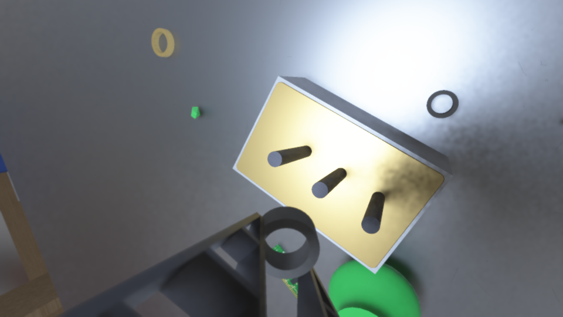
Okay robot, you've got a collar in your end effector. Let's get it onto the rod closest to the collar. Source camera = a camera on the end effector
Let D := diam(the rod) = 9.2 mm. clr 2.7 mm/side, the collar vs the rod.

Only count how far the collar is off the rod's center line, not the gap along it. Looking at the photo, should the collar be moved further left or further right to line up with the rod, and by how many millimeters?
Further left, 4 mm
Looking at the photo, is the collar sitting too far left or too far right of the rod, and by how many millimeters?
Too far right, 4 mm
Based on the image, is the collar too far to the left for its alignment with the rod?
No
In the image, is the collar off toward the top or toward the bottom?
Bottom
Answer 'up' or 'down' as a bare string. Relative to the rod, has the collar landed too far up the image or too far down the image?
down
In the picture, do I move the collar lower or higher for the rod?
Move it higher in the picture.
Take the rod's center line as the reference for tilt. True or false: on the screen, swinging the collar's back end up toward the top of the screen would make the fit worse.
False
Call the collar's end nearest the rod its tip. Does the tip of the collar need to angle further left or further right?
Further right
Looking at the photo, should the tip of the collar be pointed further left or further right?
It should be pointed further right.
